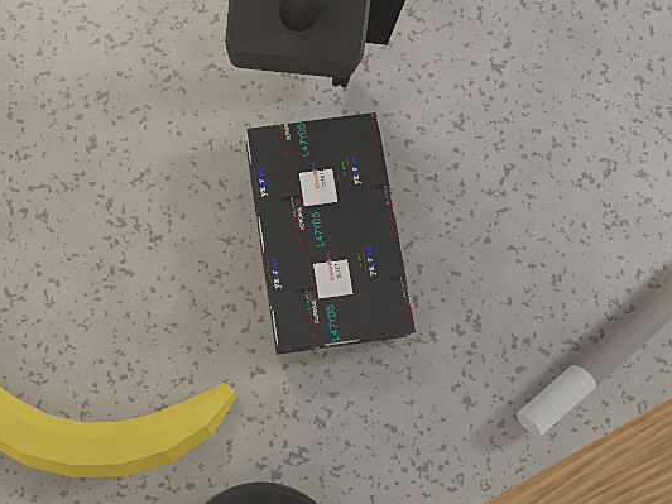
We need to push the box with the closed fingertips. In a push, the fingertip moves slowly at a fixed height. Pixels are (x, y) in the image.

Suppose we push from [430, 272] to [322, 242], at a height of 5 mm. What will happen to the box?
It slides, and turns clockwise by about 15° (seen from above).
